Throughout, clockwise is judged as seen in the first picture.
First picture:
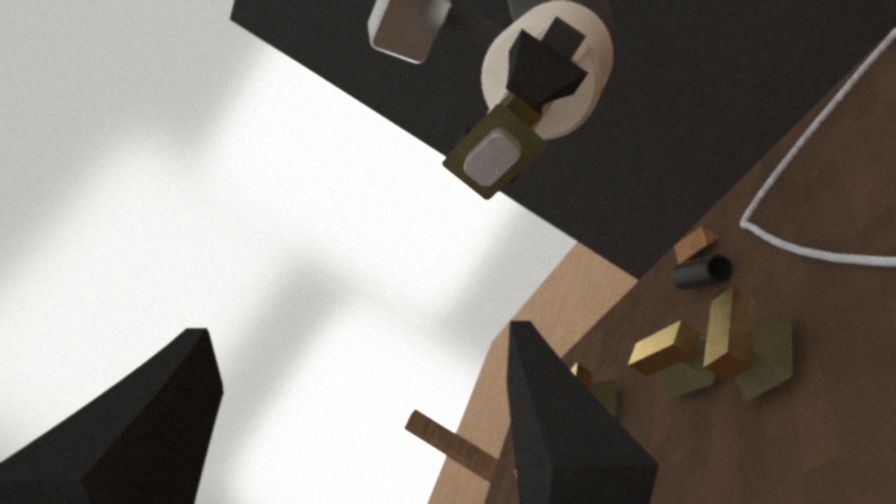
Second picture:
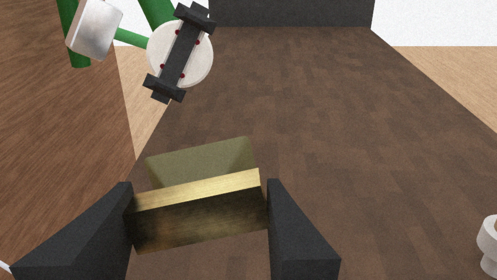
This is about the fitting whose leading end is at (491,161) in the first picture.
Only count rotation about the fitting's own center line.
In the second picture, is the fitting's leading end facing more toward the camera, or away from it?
Away
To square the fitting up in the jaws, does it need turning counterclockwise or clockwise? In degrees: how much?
Counterclockwise, 12°
